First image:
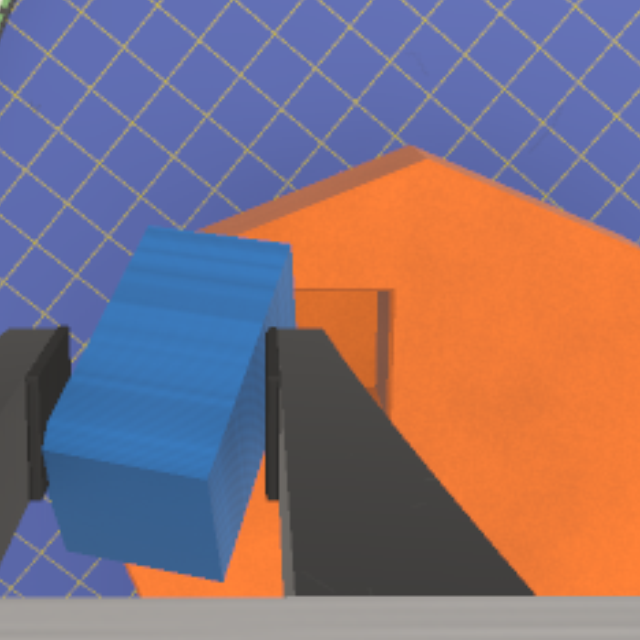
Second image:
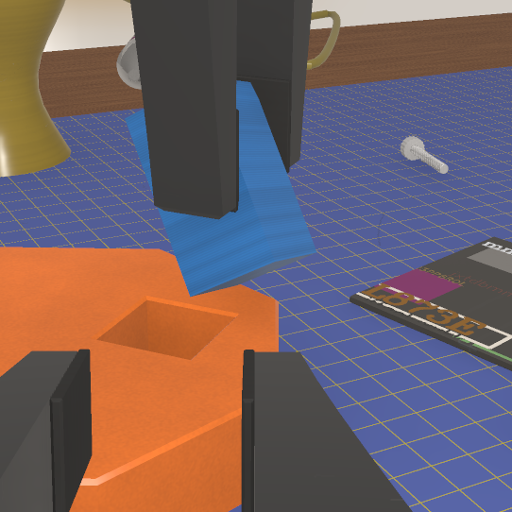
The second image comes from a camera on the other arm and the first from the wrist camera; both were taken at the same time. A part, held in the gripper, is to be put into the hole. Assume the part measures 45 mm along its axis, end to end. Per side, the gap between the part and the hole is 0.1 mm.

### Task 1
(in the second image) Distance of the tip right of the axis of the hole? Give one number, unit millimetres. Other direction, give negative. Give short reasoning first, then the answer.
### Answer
Tip at (255, 274), hole at (166, 325)
Gap along the axis ≈ 9.0 mm
Pushed straight in, it lands at (254, 308)
Its miss has a component of 88.0 px right
Scale that way ≈ 4.26 px/mm
Offset = 88.0 / 4.26 = 20.7 mm
So: +20.7
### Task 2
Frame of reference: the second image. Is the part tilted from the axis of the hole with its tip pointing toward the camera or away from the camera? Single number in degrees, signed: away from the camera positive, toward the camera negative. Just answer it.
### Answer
-28
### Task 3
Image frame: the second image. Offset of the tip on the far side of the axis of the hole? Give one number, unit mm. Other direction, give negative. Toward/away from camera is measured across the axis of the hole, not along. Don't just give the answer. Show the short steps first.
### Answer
The second image: tip at (255, 274), hole at (166, 325)
The first image: tip at (225, 288), hole at (321, 358)
Let g be the gap along the axis, d the offset away from the second image's camera, and s the offset to the right in the second image
s ≈ 20.7 mm
In the second image it looks 11.4 mm out along the axis: 0.9 g + 0.44 d - 0.02 s = 11.4
In the first image it looks -13.4 mm across the axis (right is positive): -0.97 d - 0.25 s = -13.4
Solving: g = 9.0 mm, d = 8.5 mm
So: +8.5
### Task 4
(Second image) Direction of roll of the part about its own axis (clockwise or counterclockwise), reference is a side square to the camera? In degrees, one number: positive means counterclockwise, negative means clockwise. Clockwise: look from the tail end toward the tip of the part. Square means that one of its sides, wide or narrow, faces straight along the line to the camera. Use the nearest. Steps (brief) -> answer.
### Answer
Across its tip, its midline runs from (214, 290) to (296, 256)
Square to the camera, that would run from (208, 291) to (301, 256)
So it's rolled about 27° clockwise
So: -27
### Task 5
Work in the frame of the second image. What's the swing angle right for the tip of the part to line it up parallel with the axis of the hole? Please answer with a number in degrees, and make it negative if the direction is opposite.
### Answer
-20
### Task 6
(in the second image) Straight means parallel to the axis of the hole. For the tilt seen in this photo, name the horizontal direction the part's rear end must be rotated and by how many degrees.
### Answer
Right, 20°
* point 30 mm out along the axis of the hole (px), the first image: (333, 421)
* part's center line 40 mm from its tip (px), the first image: (143, 488)
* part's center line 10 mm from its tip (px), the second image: (240, 234)
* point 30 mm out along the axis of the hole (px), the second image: (163, 203)
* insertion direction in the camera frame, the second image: [-0.01, 0.93, 0.37]
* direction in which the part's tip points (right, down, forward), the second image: [0.35, 0.93, -0.09]
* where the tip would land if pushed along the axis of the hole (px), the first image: (226, 275)
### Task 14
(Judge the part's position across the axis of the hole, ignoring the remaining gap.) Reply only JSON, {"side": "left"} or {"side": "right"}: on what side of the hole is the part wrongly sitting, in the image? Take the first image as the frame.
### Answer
{"side": "left"}
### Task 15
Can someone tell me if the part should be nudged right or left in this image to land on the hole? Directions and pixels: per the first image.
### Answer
It should be nudged right.
